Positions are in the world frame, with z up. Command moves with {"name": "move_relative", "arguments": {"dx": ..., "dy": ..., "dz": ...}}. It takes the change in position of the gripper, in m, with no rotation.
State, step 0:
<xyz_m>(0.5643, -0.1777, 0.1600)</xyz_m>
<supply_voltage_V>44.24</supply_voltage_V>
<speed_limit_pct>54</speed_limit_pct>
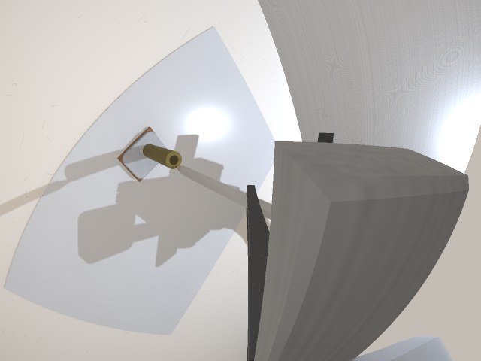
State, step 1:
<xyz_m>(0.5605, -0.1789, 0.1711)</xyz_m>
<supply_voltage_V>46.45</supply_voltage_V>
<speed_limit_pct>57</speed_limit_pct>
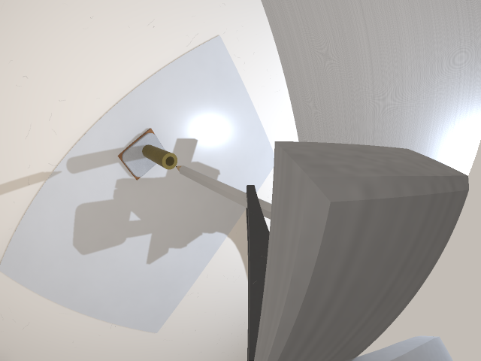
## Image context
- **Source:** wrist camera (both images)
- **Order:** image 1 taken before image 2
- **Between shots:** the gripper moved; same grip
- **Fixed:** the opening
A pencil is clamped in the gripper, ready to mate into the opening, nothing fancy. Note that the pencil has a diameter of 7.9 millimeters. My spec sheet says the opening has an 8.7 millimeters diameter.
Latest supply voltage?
46.45 V
